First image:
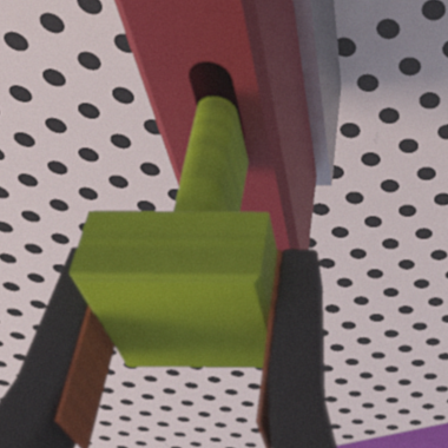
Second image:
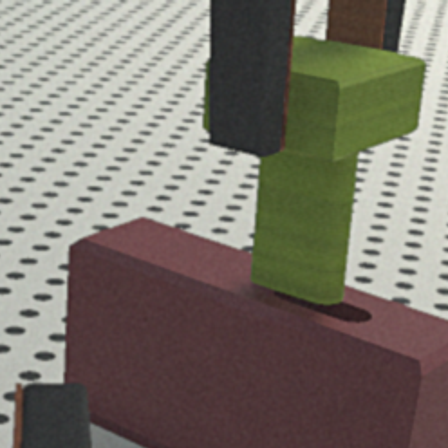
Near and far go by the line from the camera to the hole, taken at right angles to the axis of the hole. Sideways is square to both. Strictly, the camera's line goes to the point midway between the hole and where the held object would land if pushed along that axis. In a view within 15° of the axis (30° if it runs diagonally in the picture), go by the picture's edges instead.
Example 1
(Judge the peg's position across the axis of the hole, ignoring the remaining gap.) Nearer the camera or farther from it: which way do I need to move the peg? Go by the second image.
Nearer the camera.
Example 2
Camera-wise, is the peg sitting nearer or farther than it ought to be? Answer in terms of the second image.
farther
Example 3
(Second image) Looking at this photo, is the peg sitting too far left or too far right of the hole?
It's sitting too far left.
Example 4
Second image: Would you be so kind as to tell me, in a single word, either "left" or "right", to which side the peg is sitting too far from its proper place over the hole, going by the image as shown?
left
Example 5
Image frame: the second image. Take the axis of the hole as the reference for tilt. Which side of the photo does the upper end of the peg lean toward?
The left.
